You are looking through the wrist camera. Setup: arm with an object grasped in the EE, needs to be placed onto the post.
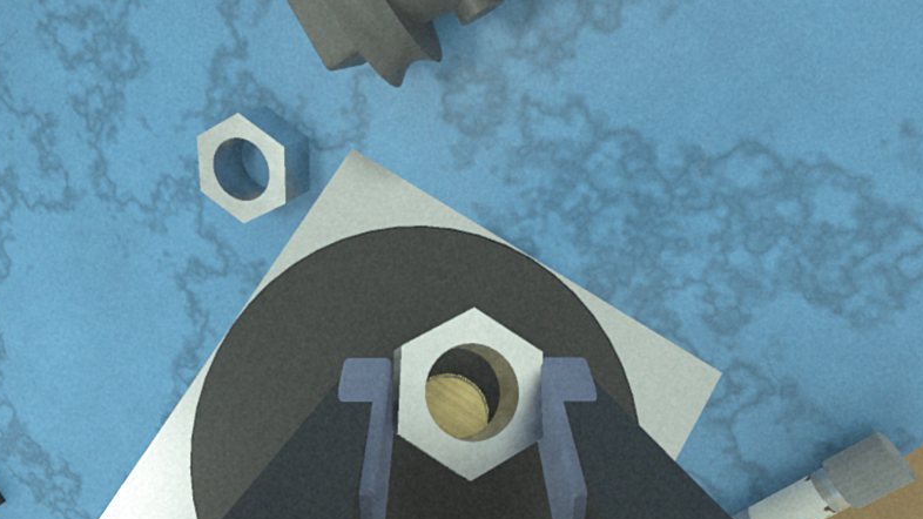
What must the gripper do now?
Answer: Tilt the object's tail end 10° to the left and 2° toward the bottom of the picture, pivoting on its leading end. Shift the object 1.8 mm to the left and 4.6 mm toward the bottom of the picture. Then guide it straight on.
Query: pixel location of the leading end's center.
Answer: (457, 392)
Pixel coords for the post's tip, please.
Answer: (448, 415)
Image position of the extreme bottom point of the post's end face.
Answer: (448, 453)
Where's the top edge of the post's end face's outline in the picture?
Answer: (448, 377)
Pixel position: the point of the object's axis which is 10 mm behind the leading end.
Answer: (468, 391)
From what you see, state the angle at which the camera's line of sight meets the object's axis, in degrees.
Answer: 11°
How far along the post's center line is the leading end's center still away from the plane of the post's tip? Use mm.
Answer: Unclear when looking along the axis: roughly 0 to 11 mm. A side view would settle it.
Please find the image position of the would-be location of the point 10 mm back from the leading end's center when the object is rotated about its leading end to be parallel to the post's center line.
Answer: (459, 394)
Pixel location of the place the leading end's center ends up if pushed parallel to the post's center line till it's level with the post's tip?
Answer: (457, 391)
